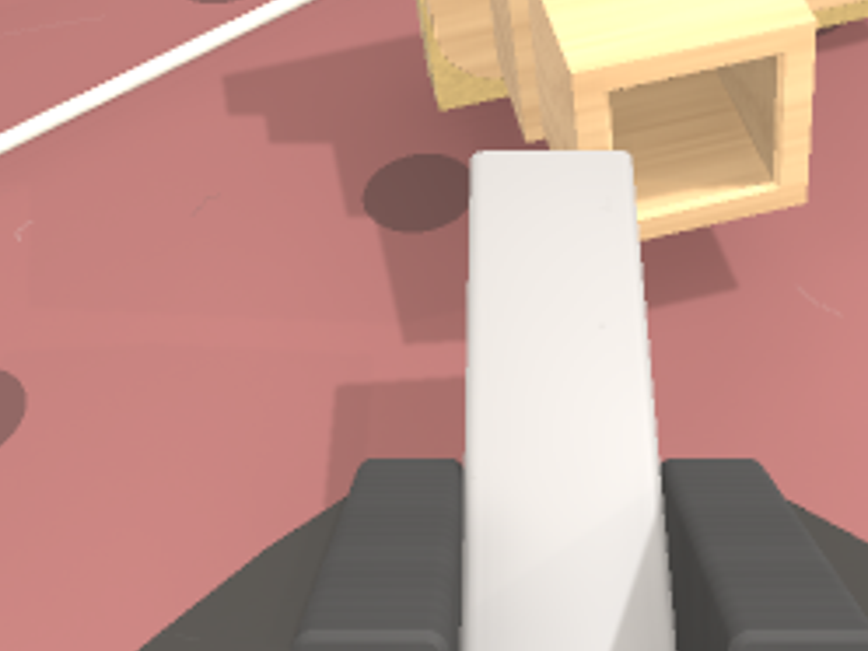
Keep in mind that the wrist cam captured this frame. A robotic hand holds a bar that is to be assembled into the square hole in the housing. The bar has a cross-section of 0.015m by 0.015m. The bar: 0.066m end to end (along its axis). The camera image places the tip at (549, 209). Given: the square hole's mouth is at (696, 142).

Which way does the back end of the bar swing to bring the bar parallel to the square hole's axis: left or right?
Right

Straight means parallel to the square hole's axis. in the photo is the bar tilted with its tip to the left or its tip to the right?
right

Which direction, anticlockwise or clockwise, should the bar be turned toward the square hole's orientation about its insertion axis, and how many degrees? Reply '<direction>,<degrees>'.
anticlockwise,6

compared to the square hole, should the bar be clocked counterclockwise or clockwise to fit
counterclockwise

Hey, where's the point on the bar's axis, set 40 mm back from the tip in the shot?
(561, 566)

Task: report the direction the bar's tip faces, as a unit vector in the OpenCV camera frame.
[0.00, -0.72, 0.70]

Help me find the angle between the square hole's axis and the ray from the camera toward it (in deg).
44°

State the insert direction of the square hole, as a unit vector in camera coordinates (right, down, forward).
[-0.21, -0.69, 0.69]

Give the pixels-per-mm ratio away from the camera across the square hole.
7.3

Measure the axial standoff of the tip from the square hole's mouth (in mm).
4.2 mm

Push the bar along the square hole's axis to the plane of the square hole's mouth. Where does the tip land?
(540, 181)

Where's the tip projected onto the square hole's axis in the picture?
(709, 169)

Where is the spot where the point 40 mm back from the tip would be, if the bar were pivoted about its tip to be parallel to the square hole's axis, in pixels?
(668, 551)

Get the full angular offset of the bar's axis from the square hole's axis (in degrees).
12°
